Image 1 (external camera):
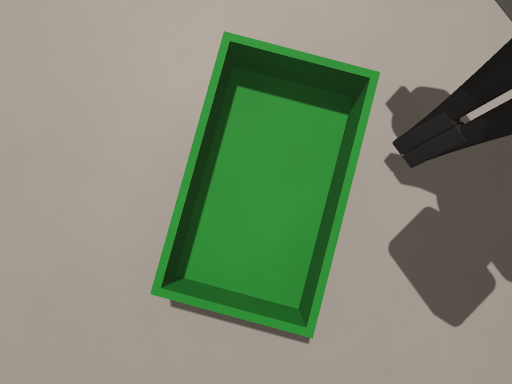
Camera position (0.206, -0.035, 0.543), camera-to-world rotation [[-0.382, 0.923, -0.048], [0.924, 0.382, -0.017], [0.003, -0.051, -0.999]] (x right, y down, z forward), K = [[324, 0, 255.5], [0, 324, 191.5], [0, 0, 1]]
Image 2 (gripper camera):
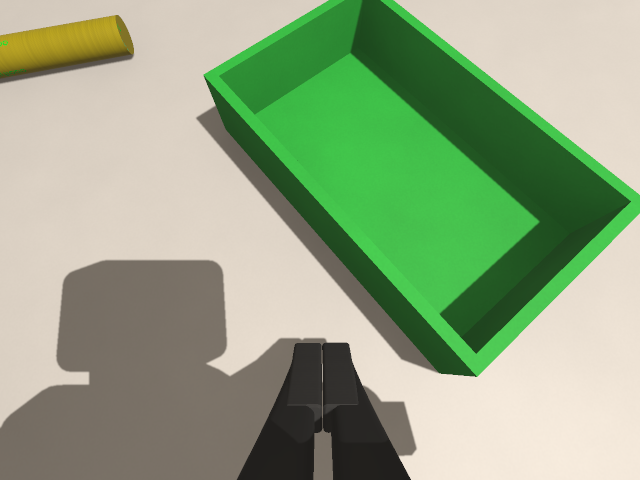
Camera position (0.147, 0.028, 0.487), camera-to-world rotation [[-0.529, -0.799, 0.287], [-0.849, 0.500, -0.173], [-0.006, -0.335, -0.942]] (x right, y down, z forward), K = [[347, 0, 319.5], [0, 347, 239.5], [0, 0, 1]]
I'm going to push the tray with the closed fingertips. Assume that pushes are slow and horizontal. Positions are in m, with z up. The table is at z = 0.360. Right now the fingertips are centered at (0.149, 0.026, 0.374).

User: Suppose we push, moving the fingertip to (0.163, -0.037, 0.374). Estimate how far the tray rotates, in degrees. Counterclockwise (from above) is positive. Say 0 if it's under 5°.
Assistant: 26

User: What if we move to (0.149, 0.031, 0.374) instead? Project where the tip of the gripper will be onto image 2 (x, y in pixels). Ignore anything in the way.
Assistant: (310, 360)

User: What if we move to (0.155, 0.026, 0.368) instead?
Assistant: (312, 338)
